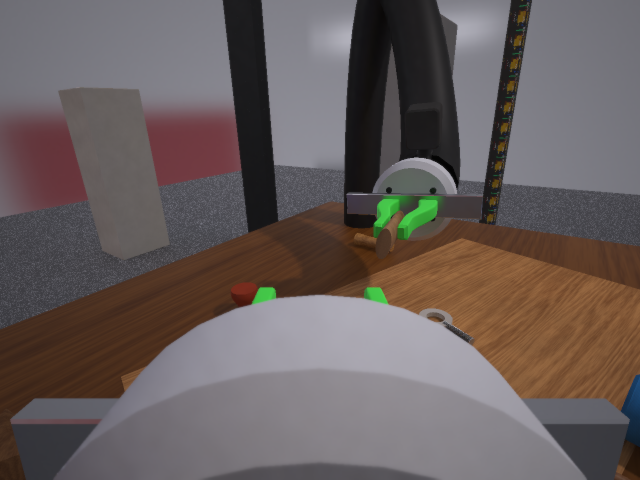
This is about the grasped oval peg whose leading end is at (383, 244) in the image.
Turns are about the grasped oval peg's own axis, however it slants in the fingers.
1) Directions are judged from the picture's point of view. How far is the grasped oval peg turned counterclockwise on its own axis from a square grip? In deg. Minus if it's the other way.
-12

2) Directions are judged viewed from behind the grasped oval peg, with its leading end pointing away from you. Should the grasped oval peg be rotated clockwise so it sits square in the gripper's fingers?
yes

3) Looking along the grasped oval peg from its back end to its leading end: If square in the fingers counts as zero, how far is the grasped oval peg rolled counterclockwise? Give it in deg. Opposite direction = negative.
12

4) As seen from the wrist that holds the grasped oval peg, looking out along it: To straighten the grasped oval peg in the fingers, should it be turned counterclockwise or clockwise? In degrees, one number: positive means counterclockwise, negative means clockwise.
-12
